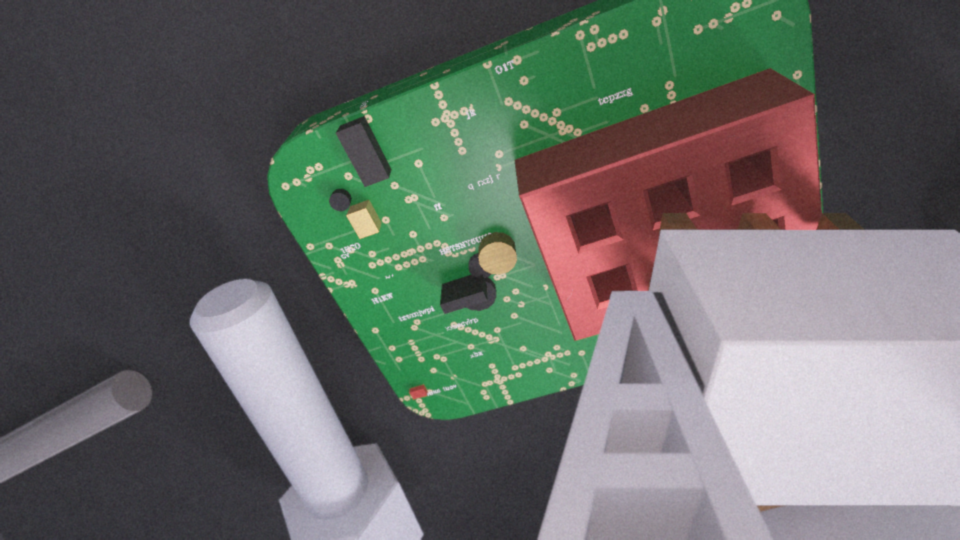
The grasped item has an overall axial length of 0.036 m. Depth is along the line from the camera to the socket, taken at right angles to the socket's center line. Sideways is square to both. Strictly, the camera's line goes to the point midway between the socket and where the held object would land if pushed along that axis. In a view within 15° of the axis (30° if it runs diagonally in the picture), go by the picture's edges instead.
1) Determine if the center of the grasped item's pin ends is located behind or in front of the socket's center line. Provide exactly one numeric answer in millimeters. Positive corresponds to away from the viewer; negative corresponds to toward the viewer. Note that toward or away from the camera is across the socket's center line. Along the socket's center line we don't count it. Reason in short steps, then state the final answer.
Leading end at (741, 257), socket at (679, 235)
Gap along the axis ≈ 1.2 mm
Pushed straight in, it lands at (738, 253)
Its miss has a component of 45.4 px away from the viewer
Scale that way ≈ 5.12 px/mm
Offset = 45.4 / 5.12 = 8.9 mm
Answer: 8.9

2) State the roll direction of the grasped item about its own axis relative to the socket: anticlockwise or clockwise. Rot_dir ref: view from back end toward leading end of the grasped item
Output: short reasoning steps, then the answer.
Across its leading end, its midline runs from (654, 257) to (828, 257)
Matched to the socket, that would run from (654, 283) to (833, 229)
So it's rolled about 21° clockwise
Answer: Clockwise

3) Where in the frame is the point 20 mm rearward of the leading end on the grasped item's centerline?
(800, 338)

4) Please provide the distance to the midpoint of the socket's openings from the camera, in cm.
9.5 cm

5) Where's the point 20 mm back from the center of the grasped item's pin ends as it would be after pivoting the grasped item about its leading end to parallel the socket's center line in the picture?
(800, 339)
